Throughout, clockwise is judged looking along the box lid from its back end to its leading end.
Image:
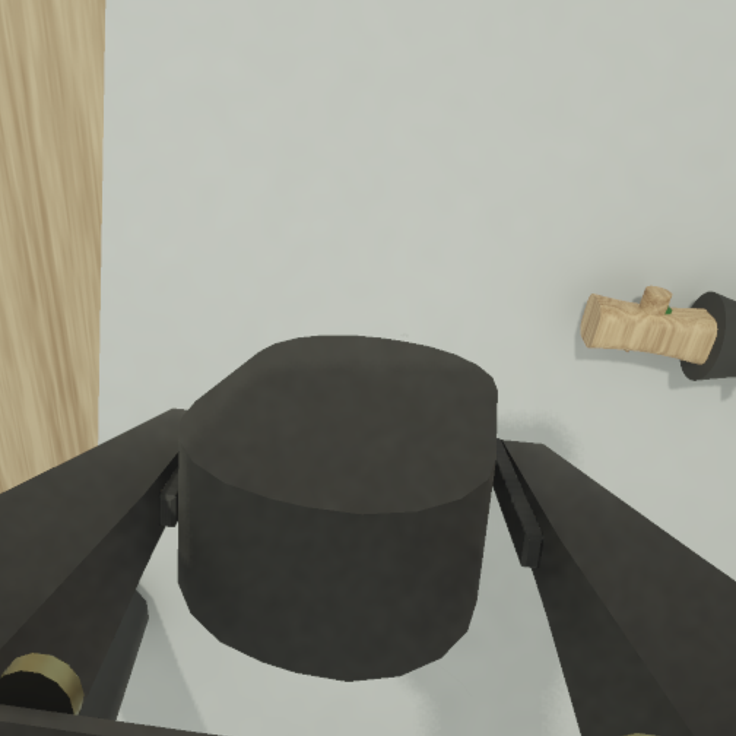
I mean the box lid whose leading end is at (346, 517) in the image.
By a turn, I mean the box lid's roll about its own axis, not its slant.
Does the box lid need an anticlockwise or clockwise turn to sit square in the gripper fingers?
anticlockwise
